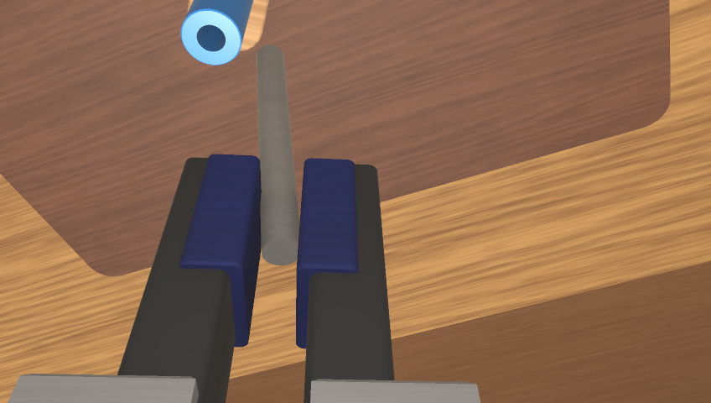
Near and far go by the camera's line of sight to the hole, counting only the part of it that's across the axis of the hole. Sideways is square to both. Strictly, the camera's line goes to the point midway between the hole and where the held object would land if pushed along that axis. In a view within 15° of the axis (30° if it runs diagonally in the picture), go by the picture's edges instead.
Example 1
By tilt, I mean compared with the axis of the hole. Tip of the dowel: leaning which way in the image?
Left
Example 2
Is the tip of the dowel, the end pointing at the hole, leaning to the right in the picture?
No
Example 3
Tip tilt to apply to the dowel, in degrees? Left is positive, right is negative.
-7°
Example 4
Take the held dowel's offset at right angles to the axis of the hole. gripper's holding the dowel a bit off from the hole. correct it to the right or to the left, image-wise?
to the left
